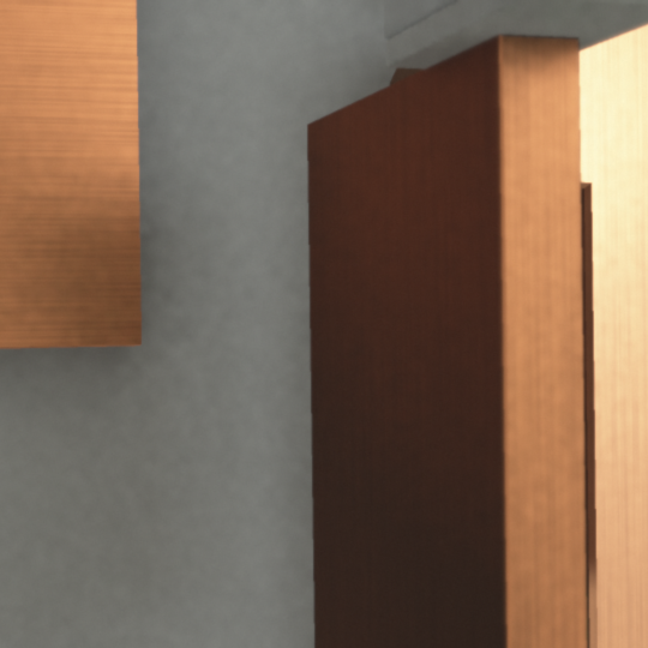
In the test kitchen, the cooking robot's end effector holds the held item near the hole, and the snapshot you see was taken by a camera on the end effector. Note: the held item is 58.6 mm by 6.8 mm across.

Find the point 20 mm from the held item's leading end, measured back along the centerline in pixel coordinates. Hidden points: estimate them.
(407, 397)
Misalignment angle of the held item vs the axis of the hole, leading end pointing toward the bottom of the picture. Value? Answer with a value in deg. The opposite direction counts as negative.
0.0
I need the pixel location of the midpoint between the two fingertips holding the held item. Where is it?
(461, 405)
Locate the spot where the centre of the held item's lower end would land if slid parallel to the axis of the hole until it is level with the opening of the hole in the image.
(338, 388)
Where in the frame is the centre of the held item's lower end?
(339, 388)
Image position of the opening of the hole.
(560, 442)
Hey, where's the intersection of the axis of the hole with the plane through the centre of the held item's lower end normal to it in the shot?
(560, 442)
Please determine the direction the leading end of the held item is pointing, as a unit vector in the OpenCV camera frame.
[-0.26, 0.00, 0.97]
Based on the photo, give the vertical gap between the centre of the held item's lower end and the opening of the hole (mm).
0.1
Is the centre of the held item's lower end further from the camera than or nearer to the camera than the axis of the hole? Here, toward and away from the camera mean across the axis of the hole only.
nearer
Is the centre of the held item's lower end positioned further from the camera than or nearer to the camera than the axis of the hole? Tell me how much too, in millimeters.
28.0 mm nearer
